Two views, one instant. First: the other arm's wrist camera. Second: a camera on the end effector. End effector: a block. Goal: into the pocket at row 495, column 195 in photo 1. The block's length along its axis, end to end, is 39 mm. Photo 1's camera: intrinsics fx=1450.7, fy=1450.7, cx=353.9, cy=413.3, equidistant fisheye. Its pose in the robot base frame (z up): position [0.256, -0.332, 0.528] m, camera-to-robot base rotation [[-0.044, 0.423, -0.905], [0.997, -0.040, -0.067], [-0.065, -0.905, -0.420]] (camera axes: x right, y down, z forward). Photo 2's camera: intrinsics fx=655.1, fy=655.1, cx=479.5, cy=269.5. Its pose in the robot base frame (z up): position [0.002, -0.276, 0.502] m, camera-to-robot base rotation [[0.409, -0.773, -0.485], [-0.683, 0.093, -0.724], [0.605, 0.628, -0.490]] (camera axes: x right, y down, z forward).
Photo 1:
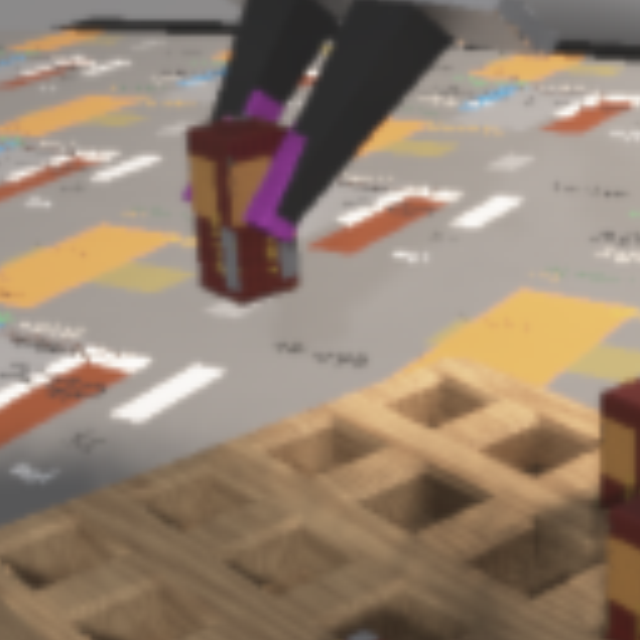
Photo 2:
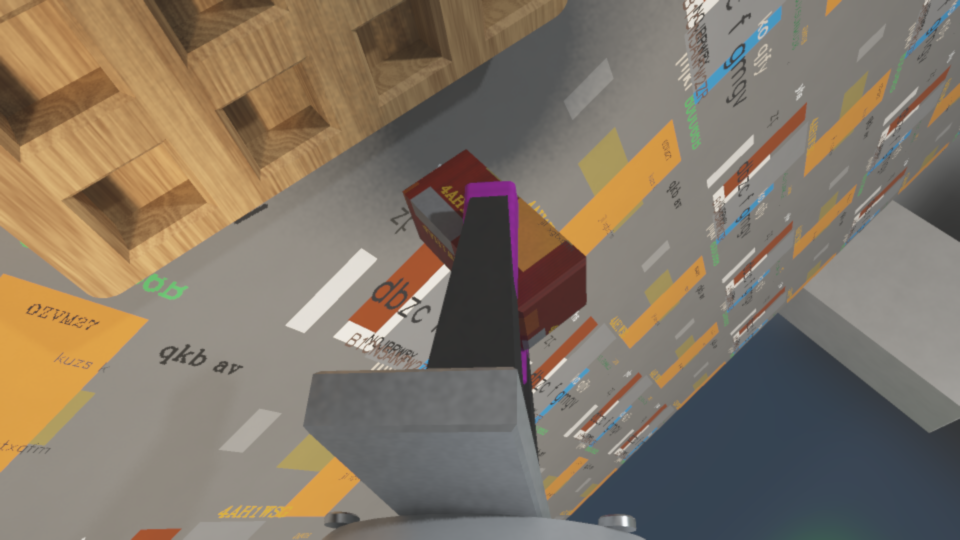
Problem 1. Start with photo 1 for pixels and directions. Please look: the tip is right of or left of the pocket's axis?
Right
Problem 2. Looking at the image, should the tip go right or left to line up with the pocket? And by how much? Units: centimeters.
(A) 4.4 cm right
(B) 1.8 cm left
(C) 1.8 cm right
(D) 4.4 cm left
B
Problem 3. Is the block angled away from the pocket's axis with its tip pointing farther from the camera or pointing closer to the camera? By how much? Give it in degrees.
Farther, 1 degree
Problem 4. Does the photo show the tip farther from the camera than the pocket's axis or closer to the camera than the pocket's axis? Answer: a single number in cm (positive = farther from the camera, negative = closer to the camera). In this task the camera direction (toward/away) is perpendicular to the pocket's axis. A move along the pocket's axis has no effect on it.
+1.2
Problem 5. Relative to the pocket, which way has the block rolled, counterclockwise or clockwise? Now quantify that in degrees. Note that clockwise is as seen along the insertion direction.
0 degrees
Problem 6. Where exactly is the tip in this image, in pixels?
[250, 289]
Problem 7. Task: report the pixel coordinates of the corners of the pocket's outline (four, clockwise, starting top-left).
[133, 495], [209, 465], [259, 495], [181, 527]
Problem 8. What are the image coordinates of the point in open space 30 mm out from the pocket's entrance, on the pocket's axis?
[181, 379]
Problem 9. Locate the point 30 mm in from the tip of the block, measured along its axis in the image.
[239, 165]
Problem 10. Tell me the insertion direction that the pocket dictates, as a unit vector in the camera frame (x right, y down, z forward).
[0.06, 0.91, 0.42]
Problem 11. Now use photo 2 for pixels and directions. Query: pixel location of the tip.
[440, 193]
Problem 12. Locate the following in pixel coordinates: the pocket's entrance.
[405, 47]
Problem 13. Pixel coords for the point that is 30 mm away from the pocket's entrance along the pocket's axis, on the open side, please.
[474, 104]
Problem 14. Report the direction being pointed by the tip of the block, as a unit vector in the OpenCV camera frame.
[-0.60, -0.62, 0.50]
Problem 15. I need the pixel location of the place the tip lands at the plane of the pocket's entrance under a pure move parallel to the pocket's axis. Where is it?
[338, 92]
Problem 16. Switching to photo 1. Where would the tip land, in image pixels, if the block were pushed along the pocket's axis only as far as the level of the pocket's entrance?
[268, 464]
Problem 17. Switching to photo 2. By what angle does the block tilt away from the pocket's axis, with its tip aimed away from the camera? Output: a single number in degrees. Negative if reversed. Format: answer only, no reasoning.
+1
